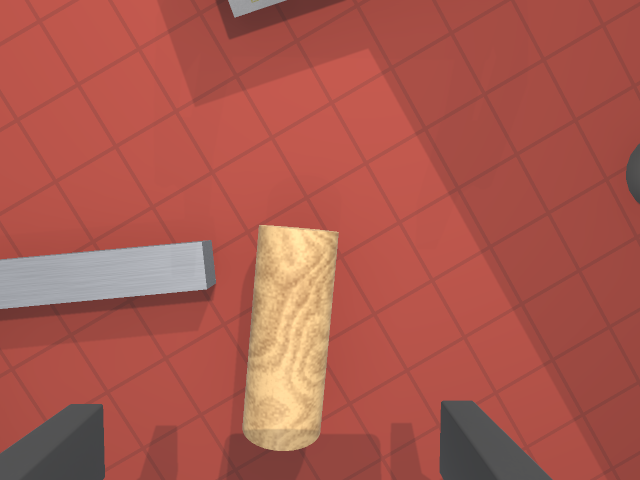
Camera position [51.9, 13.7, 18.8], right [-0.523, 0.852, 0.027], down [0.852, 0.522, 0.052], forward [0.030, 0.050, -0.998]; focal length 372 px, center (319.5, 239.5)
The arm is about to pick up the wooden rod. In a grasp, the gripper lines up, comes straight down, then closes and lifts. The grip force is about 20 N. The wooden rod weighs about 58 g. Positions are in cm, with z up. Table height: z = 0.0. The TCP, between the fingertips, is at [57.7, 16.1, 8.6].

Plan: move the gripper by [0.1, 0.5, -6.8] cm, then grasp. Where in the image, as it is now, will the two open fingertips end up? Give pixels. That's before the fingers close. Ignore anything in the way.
[193, 362] and [397, 361]

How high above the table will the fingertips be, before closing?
1.8 cm

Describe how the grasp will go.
It's held firmly, and lifts cleanly.
